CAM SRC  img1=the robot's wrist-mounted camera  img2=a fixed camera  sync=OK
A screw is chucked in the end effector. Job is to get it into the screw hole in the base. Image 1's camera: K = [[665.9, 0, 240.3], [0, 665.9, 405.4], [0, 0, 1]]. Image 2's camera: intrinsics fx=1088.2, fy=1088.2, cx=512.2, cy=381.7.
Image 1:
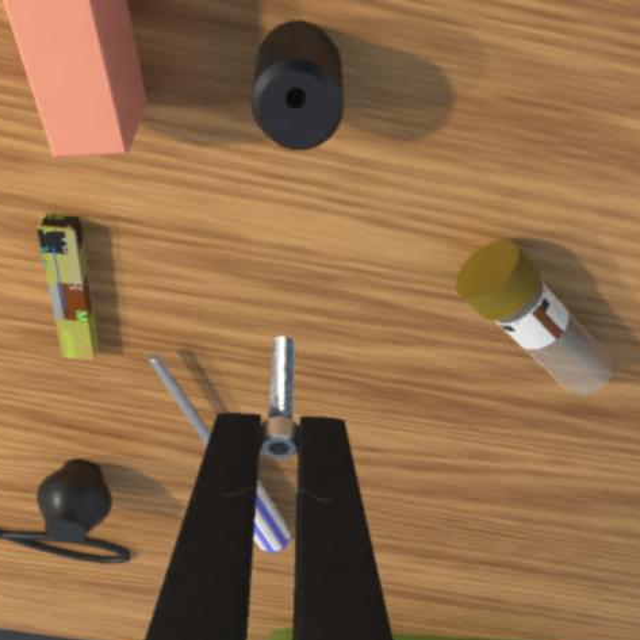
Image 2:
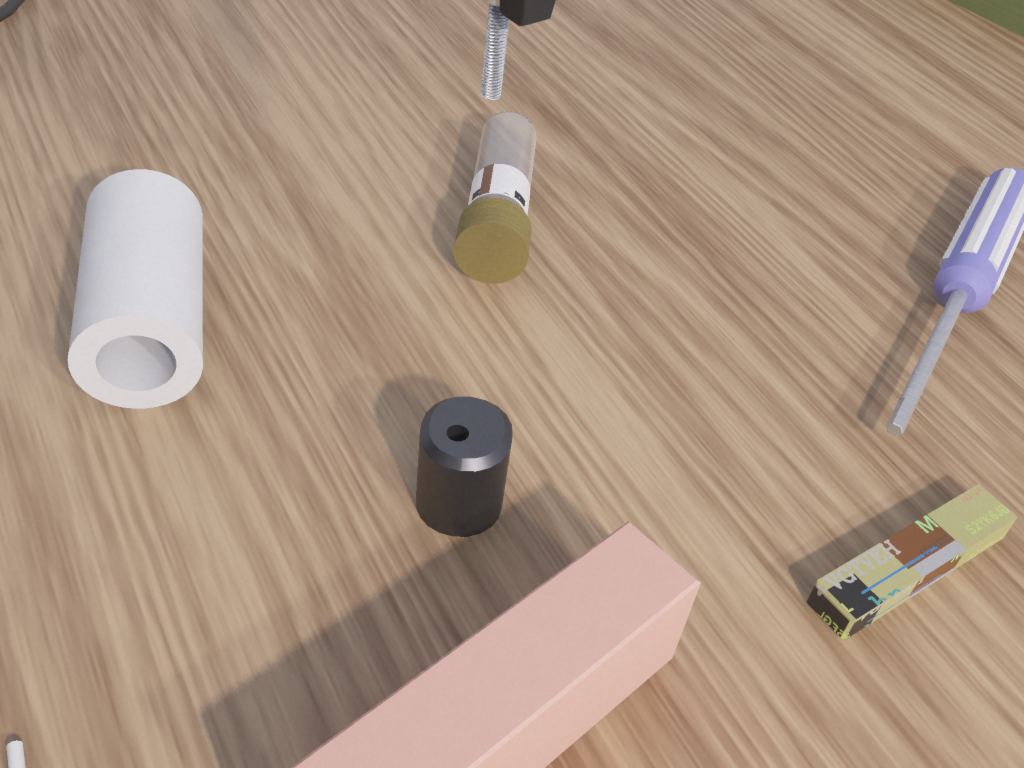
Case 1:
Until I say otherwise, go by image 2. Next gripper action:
It's lined up and straight, so push it straight in.
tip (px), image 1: (284, 343)
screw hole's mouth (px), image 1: (295, 98)
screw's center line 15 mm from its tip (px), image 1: (279, 430)
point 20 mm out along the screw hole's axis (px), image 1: (293, 147)
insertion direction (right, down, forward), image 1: [0.08, -0.75, 0.65]
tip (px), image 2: (490, 95)
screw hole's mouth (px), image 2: (457, 433)
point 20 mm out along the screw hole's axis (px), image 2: (465, 357)
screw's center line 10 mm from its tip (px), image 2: (497, 31)
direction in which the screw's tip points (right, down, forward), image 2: [-0.10, 0.71, 0.70]
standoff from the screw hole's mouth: 72 mm
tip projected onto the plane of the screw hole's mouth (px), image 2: (457, 433)
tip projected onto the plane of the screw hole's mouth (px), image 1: (295, 98)

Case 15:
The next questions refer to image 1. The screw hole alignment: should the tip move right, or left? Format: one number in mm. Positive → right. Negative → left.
0
